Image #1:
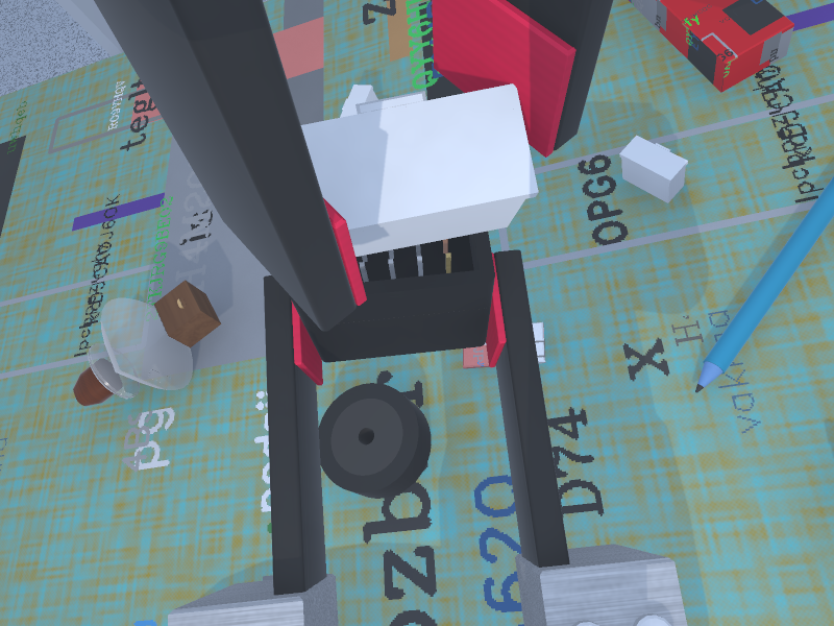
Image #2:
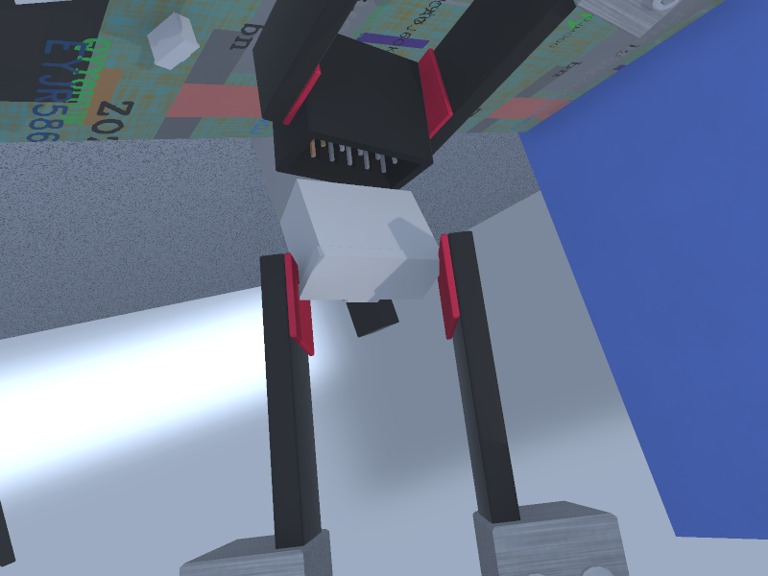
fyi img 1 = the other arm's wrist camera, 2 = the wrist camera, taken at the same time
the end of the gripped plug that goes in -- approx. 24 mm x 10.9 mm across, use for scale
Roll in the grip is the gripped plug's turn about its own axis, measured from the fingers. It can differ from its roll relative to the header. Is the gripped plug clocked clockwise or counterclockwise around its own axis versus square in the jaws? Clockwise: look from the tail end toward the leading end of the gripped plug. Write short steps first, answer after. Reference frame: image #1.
Across its leading end, its midline runs from x=318, y=222 to x=498, y=186
Square in the fingers, that would run from x=337, y=263 to x=478, y=146
So it's rolled about 29° clockwise
Answer: clockwise
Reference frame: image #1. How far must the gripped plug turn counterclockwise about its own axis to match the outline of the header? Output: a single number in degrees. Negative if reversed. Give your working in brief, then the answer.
Across its leading end, its midline runs from x=318, y=222 to x=498, y=186
Matched to the header, that would run from x=316, y=214 to x=499, y=194
So it's rolled about 5° counterclockwise
Answer: -5
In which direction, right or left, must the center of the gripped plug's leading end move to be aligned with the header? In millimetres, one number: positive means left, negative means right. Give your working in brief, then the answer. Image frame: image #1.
Leading end at x=408, y=204, header at x=388, y=243
Gap along the axis ≈ 9.3 mm
Pushed straight in, it lands at x=412, y=242
Its miss has a component of 23.3 px right
Scale that way ≈ 6.95 px/mm
Offset = 23.3 / 6.95 = 3.4 mm
Answer: 3.4
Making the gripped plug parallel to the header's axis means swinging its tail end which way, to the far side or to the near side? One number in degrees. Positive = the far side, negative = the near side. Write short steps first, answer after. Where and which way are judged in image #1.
Leading end at x=408, y=204
10 mm back along its center line: x=405, y=184
If it were straight, that would be at x=403, y=154
The difference has a component of 25.9 px to the near side
At about 7.02 px/mm, that's 25.9 / 7.02 = 3.7 mm
Its tail end leans asin(3.7 / 10) = 22° that way, so its leading end points to the far side
Answer: 22
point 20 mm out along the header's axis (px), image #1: x=373, y=152
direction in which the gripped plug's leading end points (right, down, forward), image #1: [0.01, 0.06, 1.00]
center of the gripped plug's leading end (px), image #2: x=346, y=205
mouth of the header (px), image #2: x=356, y=166
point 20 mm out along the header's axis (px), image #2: x=366, y=259
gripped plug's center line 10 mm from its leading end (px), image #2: x=361, y=243
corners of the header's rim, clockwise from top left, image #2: x=314, y=138, x=422, y=164, x=390, y=188, x=287, y=168
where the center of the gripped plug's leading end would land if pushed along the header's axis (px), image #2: x=342, y=162
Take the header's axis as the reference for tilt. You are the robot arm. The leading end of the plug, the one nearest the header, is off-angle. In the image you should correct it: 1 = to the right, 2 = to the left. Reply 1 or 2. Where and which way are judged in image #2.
1
